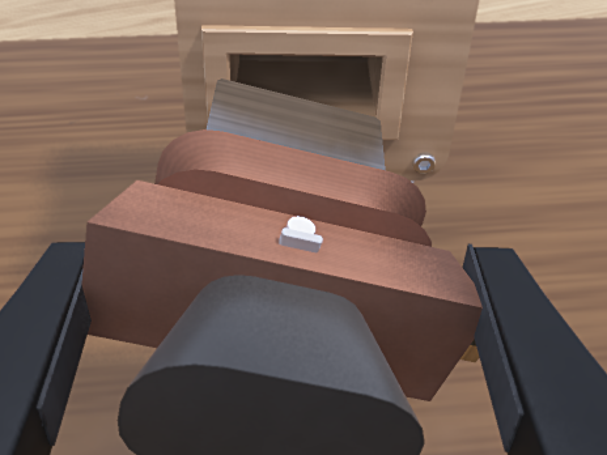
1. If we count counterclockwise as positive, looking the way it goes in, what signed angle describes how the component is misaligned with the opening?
-14°
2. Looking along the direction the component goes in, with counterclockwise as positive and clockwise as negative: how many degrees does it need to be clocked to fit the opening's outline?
14°
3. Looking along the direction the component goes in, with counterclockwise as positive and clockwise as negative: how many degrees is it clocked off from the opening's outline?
-14°
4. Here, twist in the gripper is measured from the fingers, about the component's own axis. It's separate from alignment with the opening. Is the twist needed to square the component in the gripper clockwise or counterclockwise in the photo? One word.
counterclockwise
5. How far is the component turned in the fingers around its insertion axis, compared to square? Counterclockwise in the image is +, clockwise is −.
-14°
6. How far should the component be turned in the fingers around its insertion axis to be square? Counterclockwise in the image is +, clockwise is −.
14°
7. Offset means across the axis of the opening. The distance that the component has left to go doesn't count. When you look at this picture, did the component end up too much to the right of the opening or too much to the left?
left
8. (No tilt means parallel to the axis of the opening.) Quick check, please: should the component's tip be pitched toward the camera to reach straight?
No
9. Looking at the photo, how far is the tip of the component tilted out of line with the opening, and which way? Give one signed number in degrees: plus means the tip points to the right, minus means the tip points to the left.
2°
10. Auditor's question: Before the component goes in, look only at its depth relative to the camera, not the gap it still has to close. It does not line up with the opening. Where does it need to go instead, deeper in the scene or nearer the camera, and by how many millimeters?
Deeper in the scene, 3.4 mm
